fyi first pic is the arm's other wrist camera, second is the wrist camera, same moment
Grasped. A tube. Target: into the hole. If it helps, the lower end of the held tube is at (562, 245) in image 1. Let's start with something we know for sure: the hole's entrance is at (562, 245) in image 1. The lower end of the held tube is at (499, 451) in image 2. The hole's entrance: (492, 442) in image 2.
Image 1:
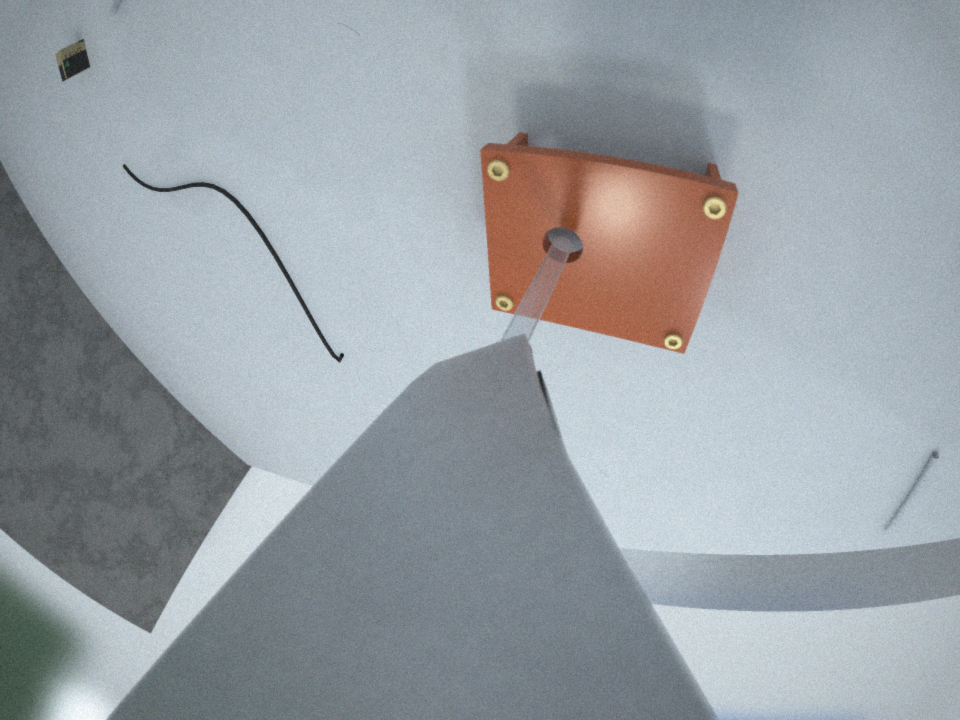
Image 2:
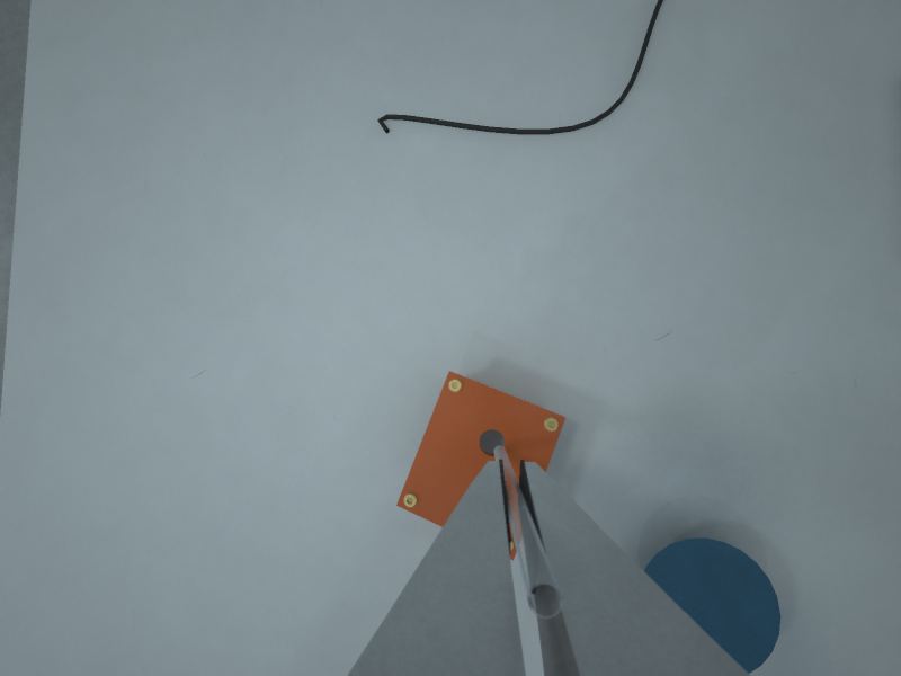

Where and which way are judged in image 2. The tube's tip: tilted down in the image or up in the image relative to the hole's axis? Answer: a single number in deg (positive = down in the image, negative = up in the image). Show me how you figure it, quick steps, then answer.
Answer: Tip at (499, 451)
50 mm back along its center line: (510, 485)
If it were straight, that would be at (503, 484)
The difference has a component of 1.0 px down in the image
At about 3.26 px/mm, that's 1.0 / 3.26 = 0.3 mm
Its rear end leans asin(0.3 / 50) = 0° that way
Answer: 0

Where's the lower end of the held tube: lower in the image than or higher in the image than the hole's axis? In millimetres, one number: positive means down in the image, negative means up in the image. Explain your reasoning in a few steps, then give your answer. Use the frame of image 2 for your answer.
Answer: Tip at (499, 451), hole at (492, 442)
Gap along the axis ≈ 6.3 mm
Pushed straight in, it lands at (499, 448)
Its miss has a component of 5.8 px down in the image
Scale that way ≈ 2.15 px/mm
Offset = 5.8 / 2.15 = 2.7 mm
Answer: 2.7

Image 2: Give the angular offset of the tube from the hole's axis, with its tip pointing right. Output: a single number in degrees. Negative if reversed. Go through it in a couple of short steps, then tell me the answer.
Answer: Tip at (499, 451)
50 mm back along its center line: (510, 485)
If it were straight, that would be at (503, 484)
The difference has a component of 6.7 px right
At about 3.17 px/mm, that's 6.7 / 3.17 = 2.1 mm
Its rear end leans asin(2.1 / 50) = 2° that way, so its tip points left
Answer: -2
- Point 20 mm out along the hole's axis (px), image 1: (545, 284)
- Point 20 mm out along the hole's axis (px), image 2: (492, 451)
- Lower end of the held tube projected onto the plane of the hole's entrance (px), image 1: (567, 234)

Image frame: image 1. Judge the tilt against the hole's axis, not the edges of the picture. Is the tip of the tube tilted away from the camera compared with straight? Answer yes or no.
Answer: yes
